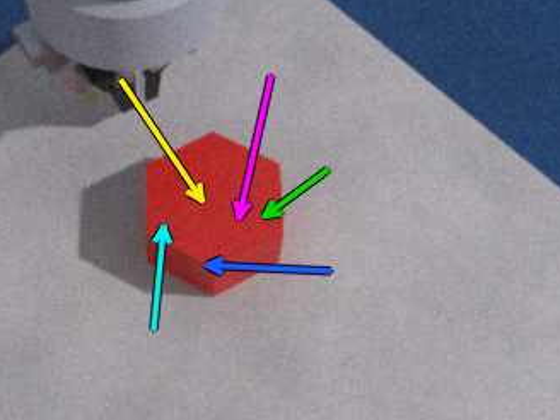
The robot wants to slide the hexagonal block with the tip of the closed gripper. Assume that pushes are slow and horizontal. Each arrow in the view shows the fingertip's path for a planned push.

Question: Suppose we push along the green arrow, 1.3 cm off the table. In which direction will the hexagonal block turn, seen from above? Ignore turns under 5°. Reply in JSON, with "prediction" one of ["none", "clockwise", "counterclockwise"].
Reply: {"prediction": "clockwise"}

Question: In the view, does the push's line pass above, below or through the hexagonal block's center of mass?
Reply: Below it

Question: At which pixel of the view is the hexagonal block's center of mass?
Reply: (212, 213)

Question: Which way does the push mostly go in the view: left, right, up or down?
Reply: left

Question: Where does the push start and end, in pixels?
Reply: From (326, 170) to (265, 216)
